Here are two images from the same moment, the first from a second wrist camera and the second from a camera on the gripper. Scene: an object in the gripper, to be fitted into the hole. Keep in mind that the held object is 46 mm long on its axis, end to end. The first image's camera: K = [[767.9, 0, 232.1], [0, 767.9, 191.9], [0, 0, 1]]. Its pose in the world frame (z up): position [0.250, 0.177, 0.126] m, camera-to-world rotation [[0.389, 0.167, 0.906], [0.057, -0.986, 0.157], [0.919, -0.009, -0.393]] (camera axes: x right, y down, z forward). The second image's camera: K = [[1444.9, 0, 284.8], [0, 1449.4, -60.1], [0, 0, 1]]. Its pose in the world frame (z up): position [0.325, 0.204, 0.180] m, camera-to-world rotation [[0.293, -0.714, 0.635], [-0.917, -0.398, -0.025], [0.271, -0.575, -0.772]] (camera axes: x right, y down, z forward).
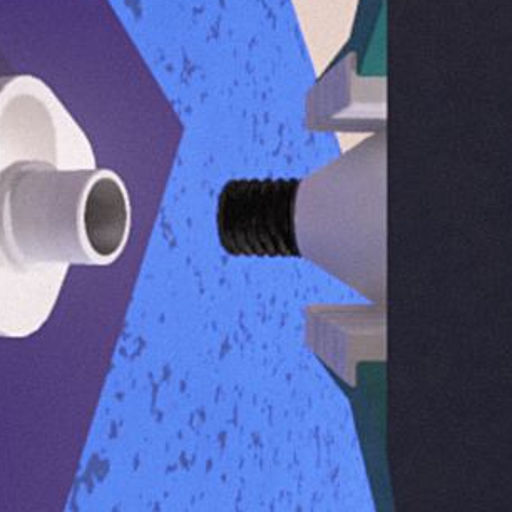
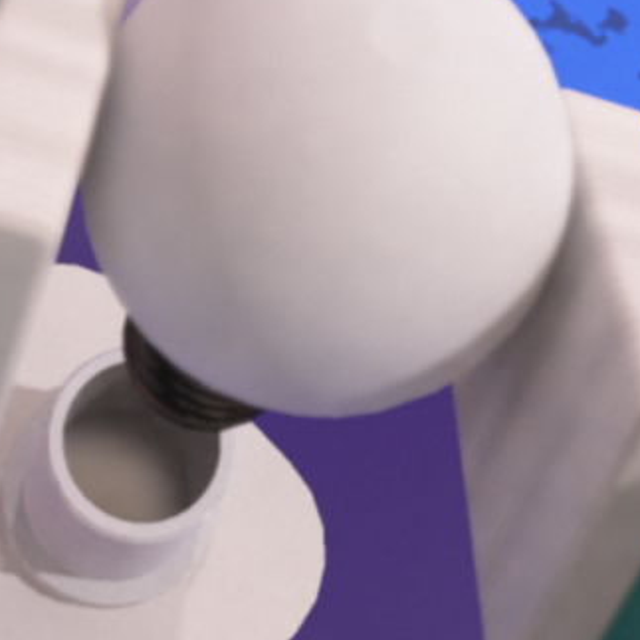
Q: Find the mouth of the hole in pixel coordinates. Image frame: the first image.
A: (106,216)
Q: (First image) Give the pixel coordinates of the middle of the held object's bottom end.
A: (231,217)
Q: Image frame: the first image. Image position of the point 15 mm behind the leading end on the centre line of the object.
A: (313,217)
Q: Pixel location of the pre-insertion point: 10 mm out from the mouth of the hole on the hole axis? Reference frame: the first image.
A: (153,216)
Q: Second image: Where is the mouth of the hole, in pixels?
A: (142,439)
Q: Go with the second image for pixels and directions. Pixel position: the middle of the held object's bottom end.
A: (205,345)
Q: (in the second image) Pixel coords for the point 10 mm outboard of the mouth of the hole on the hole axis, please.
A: (165,403)
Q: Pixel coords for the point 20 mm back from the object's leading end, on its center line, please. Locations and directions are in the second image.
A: (274,238)
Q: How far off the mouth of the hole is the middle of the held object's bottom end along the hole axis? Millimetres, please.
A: 25.9 mm
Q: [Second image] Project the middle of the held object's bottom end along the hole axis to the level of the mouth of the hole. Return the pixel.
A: (141,447)
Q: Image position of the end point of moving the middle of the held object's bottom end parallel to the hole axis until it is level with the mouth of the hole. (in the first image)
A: (104,216)
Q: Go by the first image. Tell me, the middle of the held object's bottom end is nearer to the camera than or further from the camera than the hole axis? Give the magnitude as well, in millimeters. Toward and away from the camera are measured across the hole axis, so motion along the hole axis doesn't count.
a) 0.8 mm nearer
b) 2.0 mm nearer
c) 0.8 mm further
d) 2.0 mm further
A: a
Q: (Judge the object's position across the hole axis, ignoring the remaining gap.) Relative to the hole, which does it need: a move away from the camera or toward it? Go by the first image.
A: away
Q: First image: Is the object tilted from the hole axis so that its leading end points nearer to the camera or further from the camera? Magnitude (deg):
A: 0°
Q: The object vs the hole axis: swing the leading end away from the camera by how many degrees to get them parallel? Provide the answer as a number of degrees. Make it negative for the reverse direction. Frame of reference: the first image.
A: 0
